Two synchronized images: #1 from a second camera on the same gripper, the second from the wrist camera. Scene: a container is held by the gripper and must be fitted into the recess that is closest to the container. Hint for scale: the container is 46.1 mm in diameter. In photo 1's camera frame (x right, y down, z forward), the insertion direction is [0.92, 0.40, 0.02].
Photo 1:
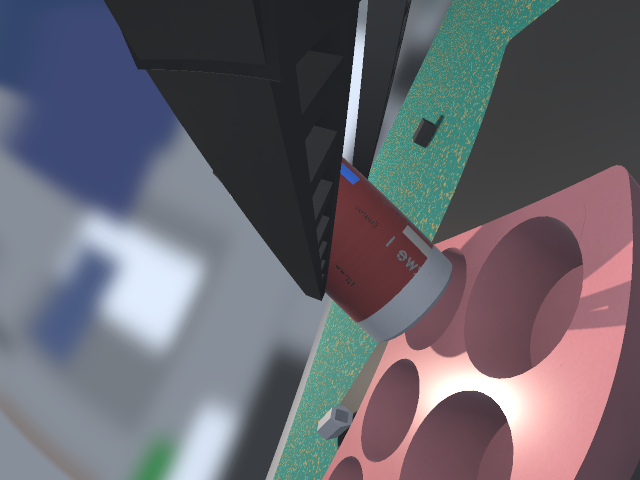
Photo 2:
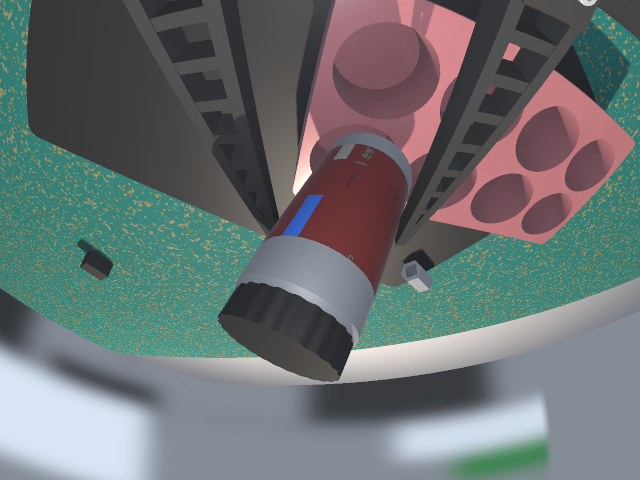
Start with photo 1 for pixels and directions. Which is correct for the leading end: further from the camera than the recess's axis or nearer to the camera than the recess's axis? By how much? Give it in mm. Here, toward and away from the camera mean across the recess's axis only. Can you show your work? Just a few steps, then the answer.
Photo 1: leading end at (414,303), recess at (432,297)
Photo 2: leading end at (369,170), recess at (354,162)
Let g be the gap along the axis, d the offset away from photo 1's camera, and s the offset downward in photo 1
s ≈ 5.4 mm
In photo 1 it looks 6.3 mm out along the axis: 0.9 g + 0.43 d - 0.01 s = 6.3
In photo 2 it looks 7.2 mm across the axis (right is positive): -0.51 d + 0.86 s = 7.2
Solving: g = 9.5 mm, d = -5.0 mm
Final answer: 5.0 mm nearer
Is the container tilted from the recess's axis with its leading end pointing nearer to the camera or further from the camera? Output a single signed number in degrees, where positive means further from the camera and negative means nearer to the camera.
-6
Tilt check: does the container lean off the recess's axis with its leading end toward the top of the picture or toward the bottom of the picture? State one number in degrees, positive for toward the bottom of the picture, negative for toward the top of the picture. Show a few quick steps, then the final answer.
Leading end at (414,303)
30 mm back along its center line: (365,254)
If it were straight, that would be at (351,276)
The difference has a component of 26.1 px toward the top of the picture
At about 2.43 px/mm, that's 26.1 / 2.43 = 10.7 mm
Its tail end leans asin(10.7 / 30) = 21° that way, so its leading end points toward the bottom of the picture
Final answer: 21
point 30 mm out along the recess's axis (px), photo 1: (374,272)
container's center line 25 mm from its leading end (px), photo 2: (354,199)
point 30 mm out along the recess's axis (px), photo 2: (358,201)
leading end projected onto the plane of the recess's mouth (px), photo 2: (367,159)
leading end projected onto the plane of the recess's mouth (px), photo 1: (432,310)
